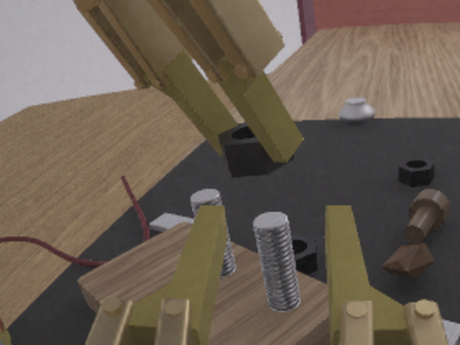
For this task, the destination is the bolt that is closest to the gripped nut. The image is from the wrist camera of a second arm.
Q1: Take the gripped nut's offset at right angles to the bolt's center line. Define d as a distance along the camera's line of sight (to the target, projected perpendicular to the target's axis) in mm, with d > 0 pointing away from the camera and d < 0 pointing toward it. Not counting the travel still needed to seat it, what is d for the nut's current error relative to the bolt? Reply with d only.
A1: -6
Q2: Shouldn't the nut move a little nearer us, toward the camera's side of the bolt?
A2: No
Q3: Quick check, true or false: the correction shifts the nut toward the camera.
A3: False
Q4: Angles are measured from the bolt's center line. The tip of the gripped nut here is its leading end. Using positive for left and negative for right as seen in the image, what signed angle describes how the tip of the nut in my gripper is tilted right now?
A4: -3.8°
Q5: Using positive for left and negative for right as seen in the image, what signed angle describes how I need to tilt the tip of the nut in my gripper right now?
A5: 3.8°
